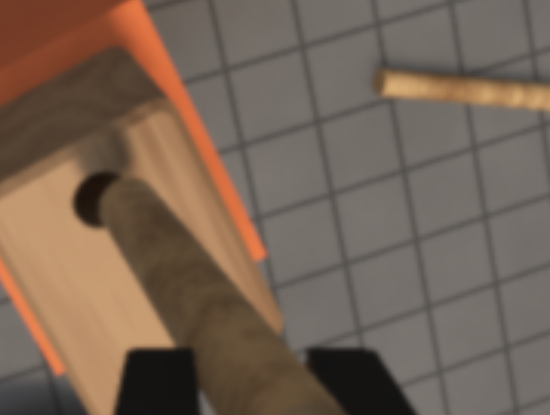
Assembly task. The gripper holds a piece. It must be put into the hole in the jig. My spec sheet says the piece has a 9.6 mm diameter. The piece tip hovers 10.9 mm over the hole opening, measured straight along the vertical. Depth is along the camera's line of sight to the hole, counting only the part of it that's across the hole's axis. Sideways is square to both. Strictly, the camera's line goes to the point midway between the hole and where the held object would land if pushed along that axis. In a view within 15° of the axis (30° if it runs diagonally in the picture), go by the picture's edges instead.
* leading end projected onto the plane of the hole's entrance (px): (115, 181)
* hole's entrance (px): (102, 200)
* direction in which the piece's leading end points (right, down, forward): [-0.18, -0.06, 0.98]
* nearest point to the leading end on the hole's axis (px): (116, 227)
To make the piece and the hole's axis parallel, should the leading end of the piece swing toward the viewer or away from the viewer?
toward
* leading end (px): (129, 207)
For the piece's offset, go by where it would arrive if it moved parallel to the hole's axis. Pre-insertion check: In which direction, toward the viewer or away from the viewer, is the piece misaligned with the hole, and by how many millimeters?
Toward the viewer, 2 mm
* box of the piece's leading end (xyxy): [99, 177, 159, 237]
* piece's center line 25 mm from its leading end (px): (165, 257)
